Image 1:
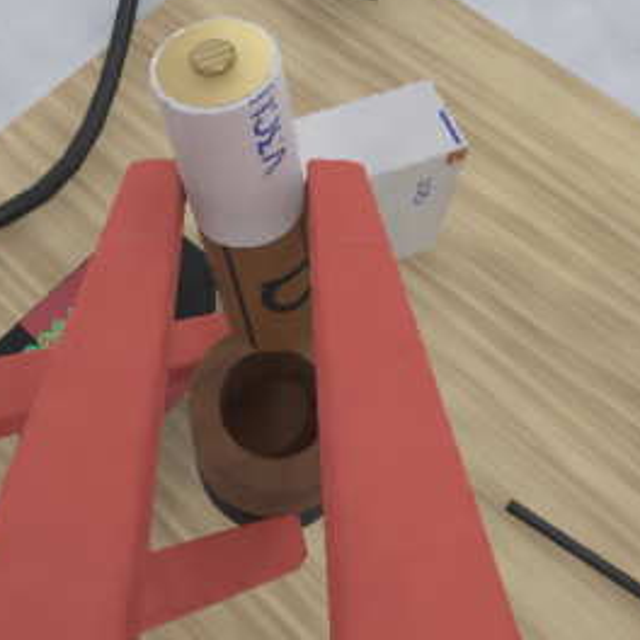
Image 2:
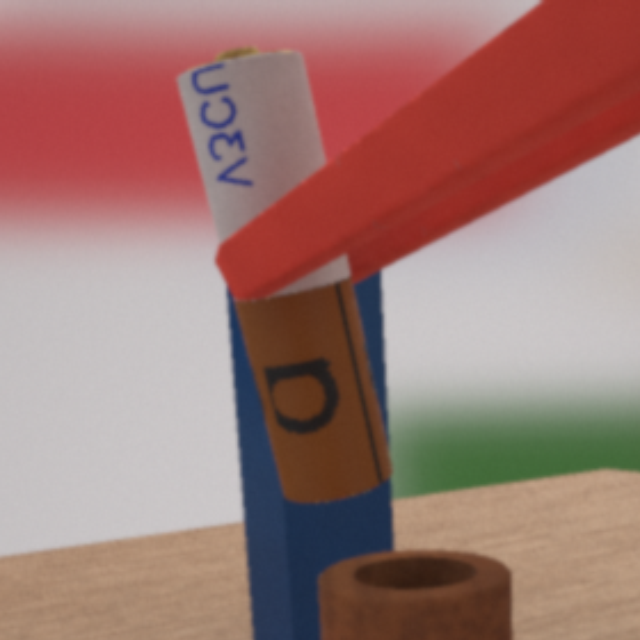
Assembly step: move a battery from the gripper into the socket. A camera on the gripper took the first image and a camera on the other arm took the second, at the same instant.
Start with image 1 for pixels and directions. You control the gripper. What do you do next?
Swing the battery's tail end 8° right and 8° toward the camera, pivoting on its tip. Move the battery 9.7 mm toward the camera. Then push it straight in.
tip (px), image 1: (275, 306)
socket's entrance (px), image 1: (274, 401)
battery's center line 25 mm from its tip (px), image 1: (249, 200)
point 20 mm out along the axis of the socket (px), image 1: (276, 349)
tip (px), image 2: (339, 485)
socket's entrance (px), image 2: (415, 572)
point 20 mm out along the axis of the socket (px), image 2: (409, 416)
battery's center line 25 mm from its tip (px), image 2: (292, 288)
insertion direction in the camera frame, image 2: [0.03, 0.97, 0.24]
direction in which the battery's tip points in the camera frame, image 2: [0.19, 0.92, 0.34]
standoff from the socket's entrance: 11.2 mm
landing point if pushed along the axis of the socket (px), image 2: (343, 569)
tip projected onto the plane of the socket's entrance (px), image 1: (275, 337)
